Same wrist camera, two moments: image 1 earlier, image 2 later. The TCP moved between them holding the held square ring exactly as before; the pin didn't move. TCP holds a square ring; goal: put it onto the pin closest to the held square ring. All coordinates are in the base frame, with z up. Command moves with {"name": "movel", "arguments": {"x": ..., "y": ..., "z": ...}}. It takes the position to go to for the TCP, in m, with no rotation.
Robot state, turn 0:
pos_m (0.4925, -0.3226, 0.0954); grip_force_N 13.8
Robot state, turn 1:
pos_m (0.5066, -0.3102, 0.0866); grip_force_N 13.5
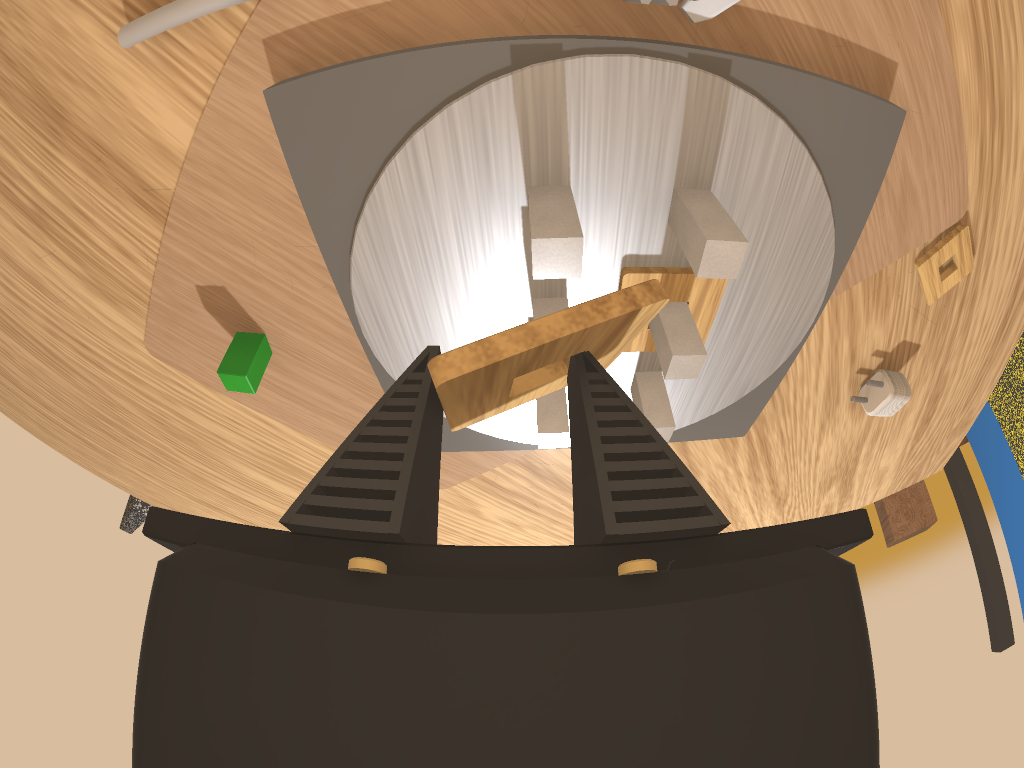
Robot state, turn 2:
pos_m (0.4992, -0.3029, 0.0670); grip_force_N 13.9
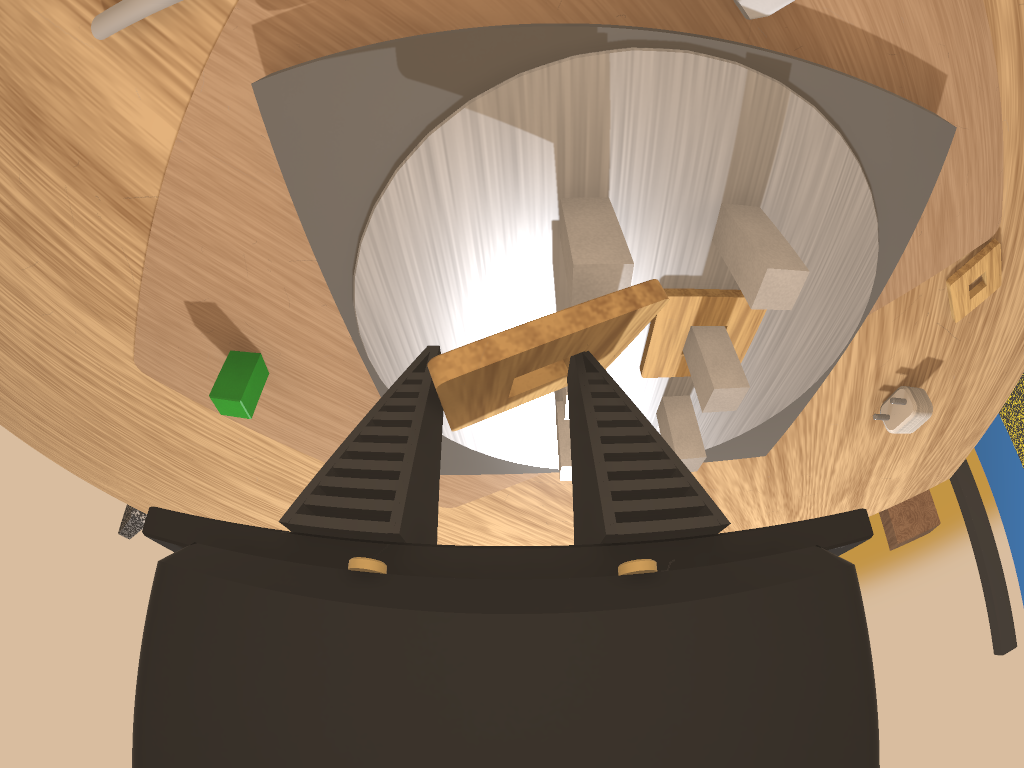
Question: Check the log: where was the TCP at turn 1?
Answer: (0.5066, -0.3102, 0.0866)
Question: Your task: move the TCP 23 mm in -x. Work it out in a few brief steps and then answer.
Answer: Now at (0.4992, -0.3029, 0.0670)
Move by (-0.0230, 0.0000, 0.0000)
x: 0.4992 - 0.0230 = 0.4762
y: -0.3029 + 0.0000 = -0.3029
z: 0.0670 + 0.0000 = 0.0670
Final answer: {"name": "movel", "arguments": {"x": 0.4762, "y": -0.3029, "z": 0.0670}}
